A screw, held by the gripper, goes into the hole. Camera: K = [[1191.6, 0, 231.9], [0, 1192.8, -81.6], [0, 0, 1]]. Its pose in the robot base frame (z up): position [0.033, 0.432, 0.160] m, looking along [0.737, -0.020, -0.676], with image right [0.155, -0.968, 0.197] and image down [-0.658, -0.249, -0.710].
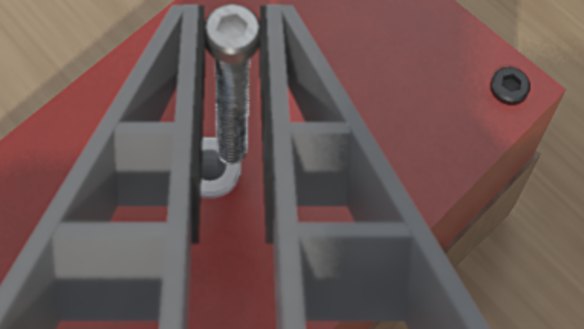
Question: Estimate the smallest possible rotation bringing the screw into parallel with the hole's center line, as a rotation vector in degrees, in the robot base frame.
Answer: [0, -2, 0]
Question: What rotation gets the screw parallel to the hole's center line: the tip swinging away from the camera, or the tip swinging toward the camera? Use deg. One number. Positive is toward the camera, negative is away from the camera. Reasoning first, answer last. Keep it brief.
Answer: If it were straight, the screw would be seen about 24° from end-on
It's seen about 26° from end-on
Its rear end leans 26 - 24 = 2° away from the camera, so its tip points toward the camera
=> -2
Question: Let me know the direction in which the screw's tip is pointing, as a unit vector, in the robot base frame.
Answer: [0.19, -0.17, -0.97]
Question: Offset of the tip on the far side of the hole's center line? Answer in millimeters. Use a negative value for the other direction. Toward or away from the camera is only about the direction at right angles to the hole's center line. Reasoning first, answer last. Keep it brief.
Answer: Tip at (231, 151), hole at (209, 164)
Gap along the axis ≈ 4.0 mm
Pushed straight in, it lands at (231, 163)
Its miss has a component of 0.6 px away from the camera
Scale that way ≈ 7.19 px/mm
Offset = 0.6 / 7.19 = 0.1 mm
=> 0.1
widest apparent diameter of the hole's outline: 34 px
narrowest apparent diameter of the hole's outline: 32 px
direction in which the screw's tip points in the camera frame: [0.00, 0.61, 0.79]
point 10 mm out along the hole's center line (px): (208, 131)
